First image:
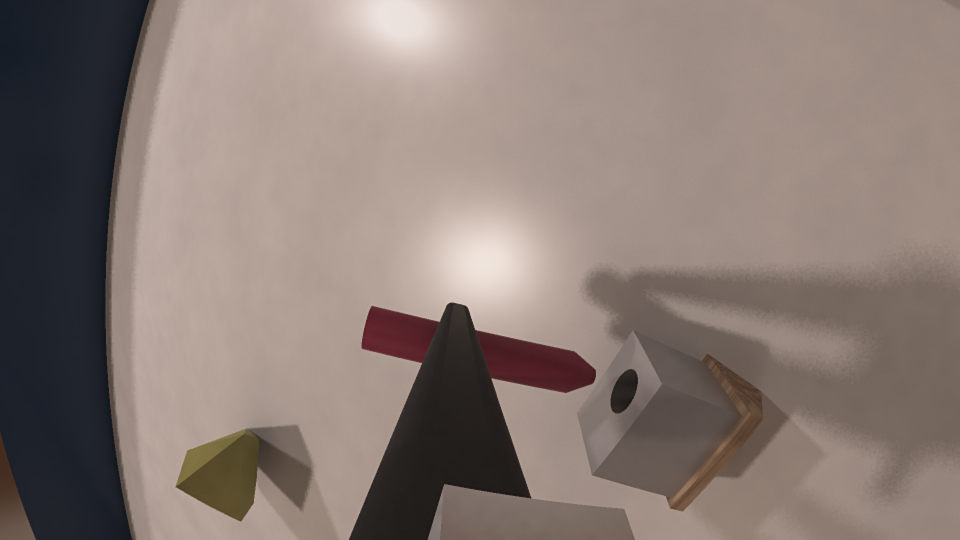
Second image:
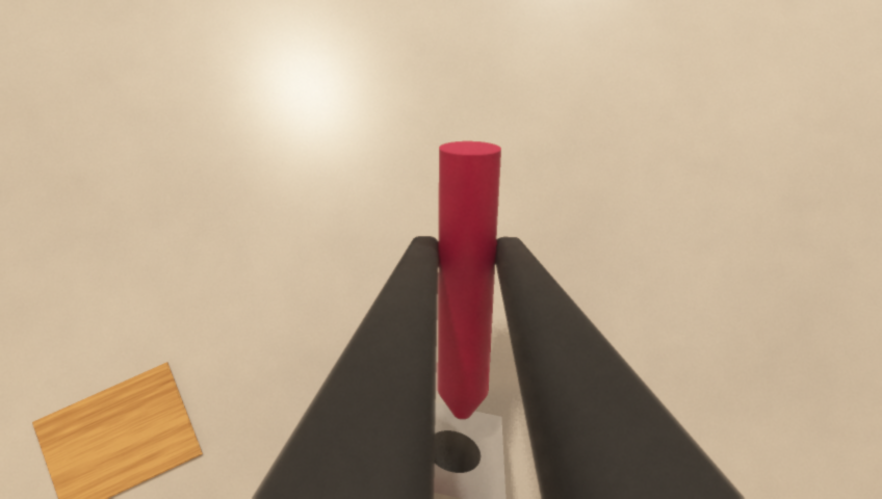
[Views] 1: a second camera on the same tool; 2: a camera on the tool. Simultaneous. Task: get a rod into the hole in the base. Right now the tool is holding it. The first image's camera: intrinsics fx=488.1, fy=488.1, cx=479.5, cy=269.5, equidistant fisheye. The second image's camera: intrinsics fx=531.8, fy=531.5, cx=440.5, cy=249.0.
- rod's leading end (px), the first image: [593, 376]
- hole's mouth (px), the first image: [623, 391]
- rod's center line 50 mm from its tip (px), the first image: [447, 346]
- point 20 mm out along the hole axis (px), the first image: [574, 371]
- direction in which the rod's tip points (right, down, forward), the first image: [0.97, 0.23, 0.08]
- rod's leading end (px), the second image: [462, 413]
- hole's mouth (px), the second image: [453, 450]
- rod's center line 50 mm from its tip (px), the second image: [466, 253]
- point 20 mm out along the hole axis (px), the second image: [468, 396]
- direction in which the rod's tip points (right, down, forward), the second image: [-0.01, 0.92, 0.40]
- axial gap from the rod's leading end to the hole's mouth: 1.22 cm
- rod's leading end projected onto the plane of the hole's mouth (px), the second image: [453, 445]
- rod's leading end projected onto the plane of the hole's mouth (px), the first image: [622, 388]
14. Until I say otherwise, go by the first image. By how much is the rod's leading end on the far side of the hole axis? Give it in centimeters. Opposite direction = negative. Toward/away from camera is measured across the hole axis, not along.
0.21
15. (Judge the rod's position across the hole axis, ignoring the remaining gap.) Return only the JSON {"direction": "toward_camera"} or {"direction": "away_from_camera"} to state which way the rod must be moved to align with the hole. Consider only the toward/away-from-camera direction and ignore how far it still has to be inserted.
{"direction": "toward_camera"}
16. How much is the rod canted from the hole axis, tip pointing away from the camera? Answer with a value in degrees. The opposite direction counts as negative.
-4
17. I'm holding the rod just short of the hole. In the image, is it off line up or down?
up
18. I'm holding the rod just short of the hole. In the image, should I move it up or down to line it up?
down
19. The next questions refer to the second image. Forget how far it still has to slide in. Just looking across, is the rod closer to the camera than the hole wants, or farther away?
farther away
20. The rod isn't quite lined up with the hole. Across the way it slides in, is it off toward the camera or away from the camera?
away
